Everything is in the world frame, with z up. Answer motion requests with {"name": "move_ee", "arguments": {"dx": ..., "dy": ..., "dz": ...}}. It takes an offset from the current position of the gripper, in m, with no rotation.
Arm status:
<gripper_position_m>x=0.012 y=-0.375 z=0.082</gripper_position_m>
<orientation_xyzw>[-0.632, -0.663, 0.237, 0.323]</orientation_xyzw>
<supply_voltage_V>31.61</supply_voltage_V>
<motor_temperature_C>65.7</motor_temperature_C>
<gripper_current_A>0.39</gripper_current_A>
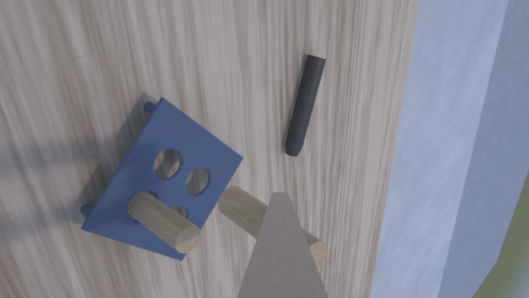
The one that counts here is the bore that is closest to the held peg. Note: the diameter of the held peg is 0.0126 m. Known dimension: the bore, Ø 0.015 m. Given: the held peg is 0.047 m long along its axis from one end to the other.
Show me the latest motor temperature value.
65.7 C
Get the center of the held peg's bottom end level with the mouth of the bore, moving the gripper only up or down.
{"name": "move_ee", "arguments": {"dx": 0.000, "dy": 0.000, "dz": -0.042}}
